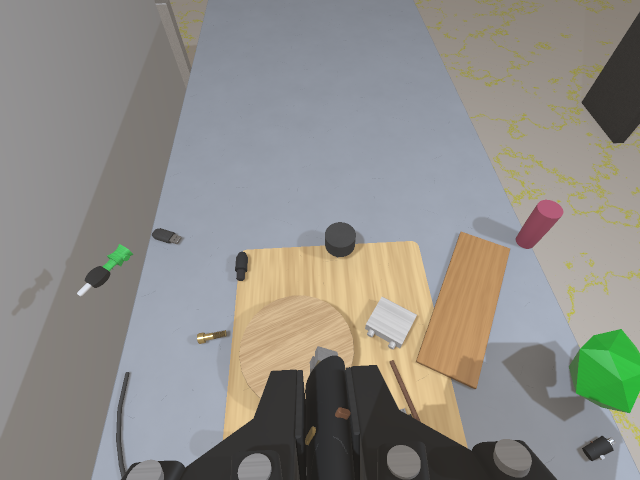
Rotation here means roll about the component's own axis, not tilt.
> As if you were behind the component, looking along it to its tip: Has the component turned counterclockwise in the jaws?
No
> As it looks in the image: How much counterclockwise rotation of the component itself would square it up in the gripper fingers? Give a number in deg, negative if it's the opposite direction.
25
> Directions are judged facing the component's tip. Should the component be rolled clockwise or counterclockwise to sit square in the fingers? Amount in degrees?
25° clockwise
